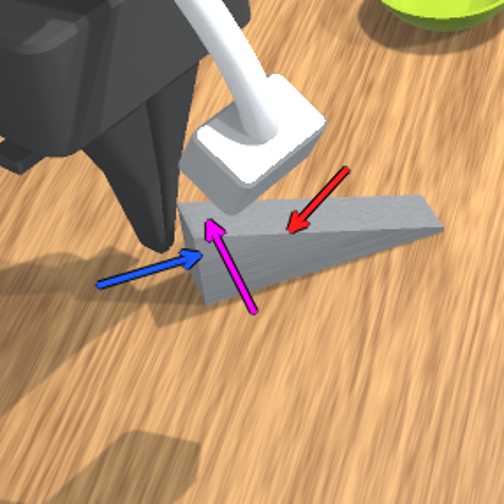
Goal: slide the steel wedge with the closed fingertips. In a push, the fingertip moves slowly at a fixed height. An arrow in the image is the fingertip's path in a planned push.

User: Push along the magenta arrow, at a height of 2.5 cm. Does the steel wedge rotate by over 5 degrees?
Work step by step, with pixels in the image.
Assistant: The push goes from (253, 311) to (209, 223).
In the image, it goes mostly up.
The center of mass is at (280, 238). Projected to the push's height, it's at (278, 219).
The push's line passes left of the center of mass.
Pushing up, left of the center of mass, turns it clockwise.
Answer: Yes.
